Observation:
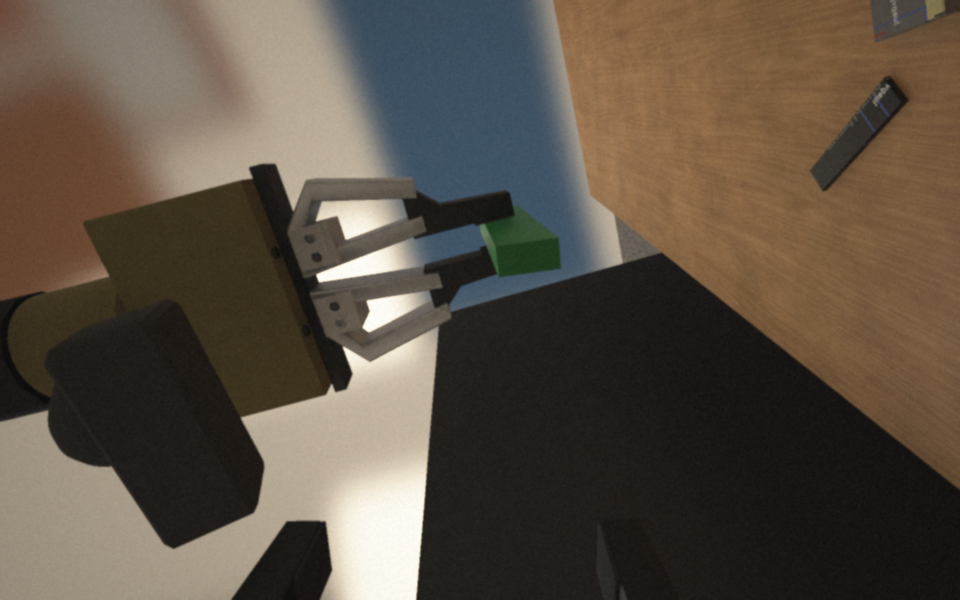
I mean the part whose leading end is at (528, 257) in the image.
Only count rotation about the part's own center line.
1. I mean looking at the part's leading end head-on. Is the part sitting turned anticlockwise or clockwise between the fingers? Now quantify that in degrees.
Clockwise, 6.9 degrees
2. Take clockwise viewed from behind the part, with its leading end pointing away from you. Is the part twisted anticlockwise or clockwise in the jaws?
Anticlockwise
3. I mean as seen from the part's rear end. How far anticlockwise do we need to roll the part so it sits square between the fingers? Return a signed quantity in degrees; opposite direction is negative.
-6.9
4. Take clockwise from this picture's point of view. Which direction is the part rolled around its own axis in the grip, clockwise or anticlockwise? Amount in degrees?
Clockwise, 6.9 degrees
